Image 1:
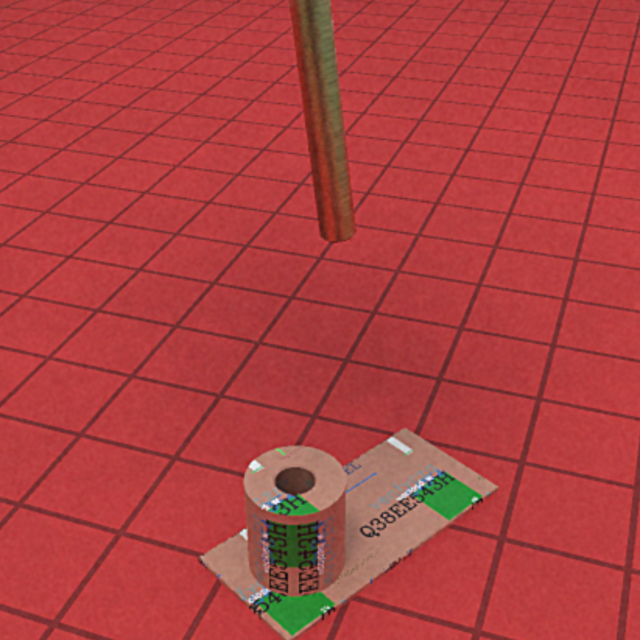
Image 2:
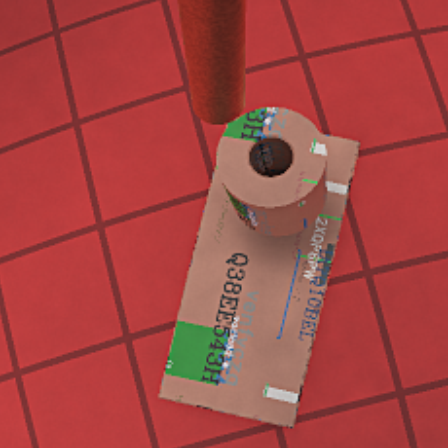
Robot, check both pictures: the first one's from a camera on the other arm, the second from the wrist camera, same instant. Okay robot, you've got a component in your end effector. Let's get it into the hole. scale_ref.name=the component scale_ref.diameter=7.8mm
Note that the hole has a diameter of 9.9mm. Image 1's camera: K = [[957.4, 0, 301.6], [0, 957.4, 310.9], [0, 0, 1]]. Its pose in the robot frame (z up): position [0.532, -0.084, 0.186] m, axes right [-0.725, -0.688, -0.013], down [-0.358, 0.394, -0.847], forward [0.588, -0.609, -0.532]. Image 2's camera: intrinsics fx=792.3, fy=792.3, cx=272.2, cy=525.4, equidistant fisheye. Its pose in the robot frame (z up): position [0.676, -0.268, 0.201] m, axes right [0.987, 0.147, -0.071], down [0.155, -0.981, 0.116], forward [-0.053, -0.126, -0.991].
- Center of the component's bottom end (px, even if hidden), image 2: (218, 103)
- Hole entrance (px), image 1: (295, 479)
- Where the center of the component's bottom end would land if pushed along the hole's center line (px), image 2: (256, 212)
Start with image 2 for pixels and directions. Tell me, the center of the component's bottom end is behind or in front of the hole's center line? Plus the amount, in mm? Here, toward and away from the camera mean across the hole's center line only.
12.2 mm in front
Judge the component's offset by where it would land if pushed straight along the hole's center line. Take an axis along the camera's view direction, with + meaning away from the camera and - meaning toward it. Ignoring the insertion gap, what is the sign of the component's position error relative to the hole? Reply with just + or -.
-
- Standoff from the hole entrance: 61.0 mm
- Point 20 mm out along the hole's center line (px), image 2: (263, 123)
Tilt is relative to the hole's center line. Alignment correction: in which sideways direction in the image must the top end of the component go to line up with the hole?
Left
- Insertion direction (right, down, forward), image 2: [0.07, -0.12, 0.99]
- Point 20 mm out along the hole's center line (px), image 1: (293, 413)
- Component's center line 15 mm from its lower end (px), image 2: (215, 54)
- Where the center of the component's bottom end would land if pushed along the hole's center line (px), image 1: (336, 453)
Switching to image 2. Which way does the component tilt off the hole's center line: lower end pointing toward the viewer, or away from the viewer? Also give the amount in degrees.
1° toward
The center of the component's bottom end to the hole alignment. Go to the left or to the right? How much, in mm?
6.4 mm right
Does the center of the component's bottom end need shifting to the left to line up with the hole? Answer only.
No
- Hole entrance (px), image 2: (270, 156)
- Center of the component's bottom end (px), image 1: (338, 235)
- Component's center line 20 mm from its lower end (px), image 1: (327, 148)
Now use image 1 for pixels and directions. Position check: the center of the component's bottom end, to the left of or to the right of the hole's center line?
Right
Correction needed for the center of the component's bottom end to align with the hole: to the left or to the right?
Left
